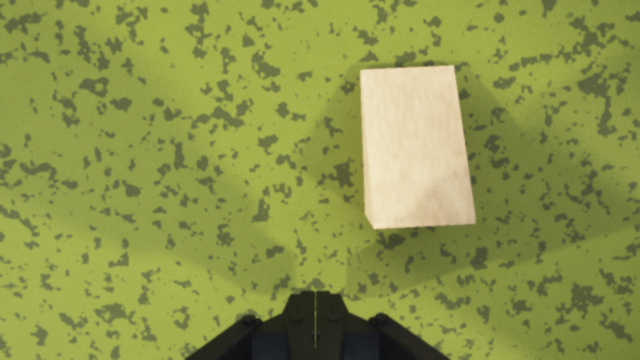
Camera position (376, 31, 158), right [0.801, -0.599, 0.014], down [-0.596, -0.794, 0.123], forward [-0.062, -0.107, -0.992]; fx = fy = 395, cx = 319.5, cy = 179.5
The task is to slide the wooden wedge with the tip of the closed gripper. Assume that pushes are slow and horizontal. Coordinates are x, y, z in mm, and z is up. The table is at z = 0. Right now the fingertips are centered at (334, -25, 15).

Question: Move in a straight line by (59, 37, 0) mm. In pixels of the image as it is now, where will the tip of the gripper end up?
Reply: (384, 143)

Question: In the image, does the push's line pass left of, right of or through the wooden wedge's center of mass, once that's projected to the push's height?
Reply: Left of it

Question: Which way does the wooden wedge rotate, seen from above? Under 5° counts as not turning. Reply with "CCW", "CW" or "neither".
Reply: CW
